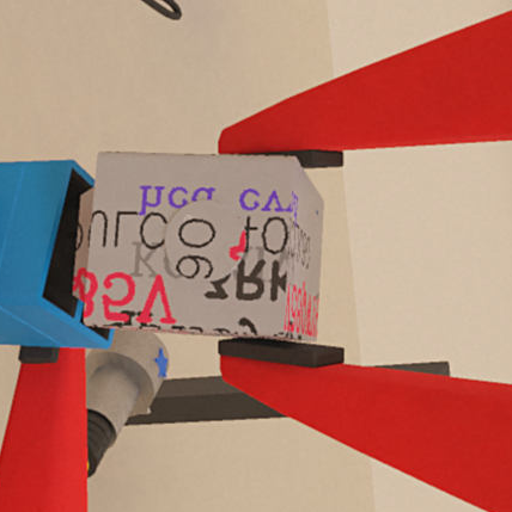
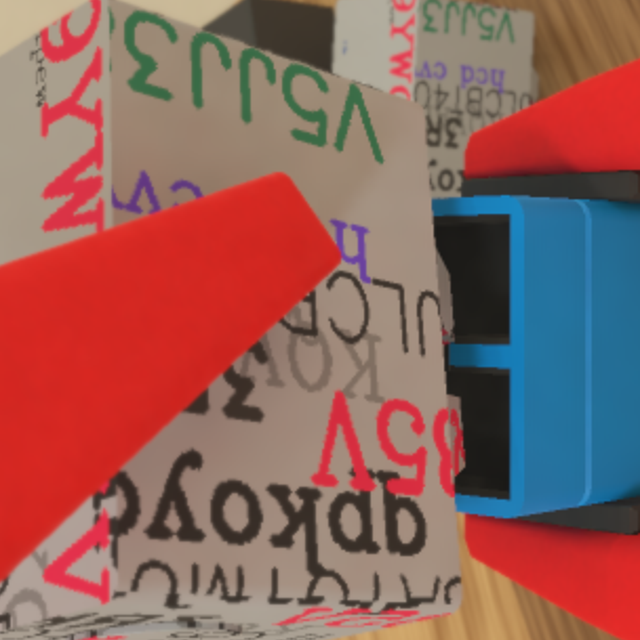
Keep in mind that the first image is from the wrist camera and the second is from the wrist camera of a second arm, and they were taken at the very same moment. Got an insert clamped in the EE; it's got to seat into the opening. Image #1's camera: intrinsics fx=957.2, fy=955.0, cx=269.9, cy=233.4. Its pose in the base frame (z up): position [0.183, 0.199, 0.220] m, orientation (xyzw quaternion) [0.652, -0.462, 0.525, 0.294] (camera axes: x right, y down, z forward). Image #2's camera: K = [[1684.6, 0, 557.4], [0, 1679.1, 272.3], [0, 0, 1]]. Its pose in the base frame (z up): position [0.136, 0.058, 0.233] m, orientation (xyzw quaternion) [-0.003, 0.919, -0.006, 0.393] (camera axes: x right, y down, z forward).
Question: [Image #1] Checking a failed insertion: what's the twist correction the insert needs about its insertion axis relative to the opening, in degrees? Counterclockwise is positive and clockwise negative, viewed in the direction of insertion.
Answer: -16°

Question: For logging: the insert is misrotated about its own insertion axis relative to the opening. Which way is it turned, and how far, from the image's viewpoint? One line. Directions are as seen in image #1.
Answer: counterclockwise 16 degrees

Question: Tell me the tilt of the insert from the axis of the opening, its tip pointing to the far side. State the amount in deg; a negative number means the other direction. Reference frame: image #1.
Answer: -10

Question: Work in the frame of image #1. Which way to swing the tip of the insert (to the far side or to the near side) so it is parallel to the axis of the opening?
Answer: far side

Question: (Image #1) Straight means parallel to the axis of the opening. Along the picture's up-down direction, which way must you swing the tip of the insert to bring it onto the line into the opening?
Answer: Downward

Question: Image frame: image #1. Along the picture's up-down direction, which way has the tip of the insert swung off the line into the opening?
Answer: Upward

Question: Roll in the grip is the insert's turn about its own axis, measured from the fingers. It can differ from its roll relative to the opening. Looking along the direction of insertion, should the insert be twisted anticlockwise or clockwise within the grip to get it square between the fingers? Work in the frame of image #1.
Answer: anticlockwise

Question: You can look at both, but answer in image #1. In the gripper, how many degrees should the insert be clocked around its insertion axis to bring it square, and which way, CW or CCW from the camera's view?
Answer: 9° CCW

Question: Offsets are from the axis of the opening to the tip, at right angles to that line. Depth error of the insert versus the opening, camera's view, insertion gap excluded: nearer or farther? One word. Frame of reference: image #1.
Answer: nearer

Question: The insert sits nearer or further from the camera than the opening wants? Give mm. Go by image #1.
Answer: Nearer, 3.0 mm.

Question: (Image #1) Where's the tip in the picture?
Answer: (93, 250)

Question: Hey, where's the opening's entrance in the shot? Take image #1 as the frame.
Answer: (90, 257)

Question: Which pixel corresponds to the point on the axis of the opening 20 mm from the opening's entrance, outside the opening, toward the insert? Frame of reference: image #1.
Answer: (197, 257)

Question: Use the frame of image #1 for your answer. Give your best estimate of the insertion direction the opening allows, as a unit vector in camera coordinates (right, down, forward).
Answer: [-0.94, 0.00, 0.33]

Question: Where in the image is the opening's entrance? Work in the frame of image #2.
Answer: (408, 352)

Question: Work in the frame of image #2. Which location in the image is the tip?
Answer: (388, 391)

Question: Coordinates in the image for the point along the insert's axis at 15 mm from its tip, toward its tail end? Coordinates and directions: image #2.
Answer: (246, 368)

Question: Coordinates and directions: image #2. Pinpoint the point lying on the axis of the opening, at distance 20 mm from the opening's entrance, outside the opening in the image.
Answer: (219, 362)

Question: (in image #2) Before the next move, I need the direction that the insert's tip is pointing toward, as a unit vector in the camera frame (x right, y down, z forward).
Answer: [0.65, 0.17, 0.74]

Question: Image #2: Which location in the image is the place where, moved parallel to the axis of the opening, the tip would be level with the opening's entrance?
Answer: (408, 390)

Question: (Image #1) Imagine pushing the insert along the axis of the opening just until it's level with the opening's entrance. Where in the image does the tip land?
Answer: (81, 250)

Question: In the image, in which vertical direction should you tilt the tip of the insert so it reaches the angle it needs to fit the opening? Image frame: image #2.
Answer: Up

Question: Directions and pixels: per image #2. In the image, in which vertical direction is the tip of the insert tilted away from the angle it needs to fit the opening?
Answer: Down
